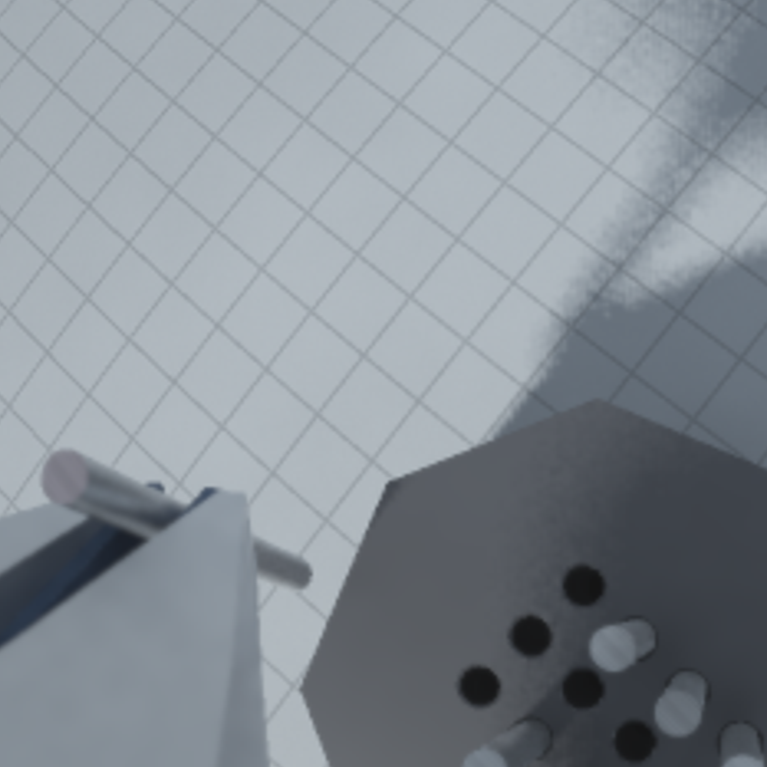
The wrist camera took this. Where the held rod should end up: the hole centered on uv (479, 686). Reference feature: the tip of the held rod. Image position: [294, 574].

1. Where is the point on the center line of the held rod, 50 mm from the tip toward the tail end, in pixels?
[124, 503]
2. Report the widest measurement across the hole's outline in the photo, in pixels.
41 px
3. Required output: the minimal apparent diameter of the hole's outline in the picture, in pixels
39 px
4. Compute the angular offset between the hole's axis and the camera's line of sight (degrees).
13 degrees
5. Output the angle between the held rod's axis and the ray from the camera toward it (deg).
21 degrees
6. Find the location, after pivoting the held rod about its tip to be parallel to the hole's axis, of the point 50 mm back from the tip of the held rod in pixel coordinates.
[119, 558]
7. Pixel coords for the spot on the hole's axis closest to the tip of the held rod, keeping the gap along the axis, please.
[467, 689]
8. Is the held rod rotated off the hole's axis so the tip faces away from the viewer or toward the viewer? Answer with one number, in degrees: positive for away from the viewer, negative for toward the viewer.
1
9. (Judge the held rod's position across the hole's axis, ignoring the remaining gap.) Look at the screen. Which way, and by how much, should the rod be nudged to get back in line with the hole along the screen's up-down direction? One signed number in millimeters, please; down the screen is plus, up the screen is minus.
+17.3 mm
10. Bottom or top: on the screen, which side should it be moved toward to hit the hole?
bottom
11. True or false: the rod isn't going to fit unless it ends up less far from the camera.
True
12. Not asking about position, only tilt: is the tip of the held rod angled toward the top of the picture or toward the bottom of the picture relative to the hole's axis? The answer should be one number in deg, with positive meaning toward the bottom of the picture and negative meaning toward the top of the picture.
6
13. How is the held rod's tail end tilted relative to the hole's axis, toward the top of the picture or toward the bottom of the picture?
Up
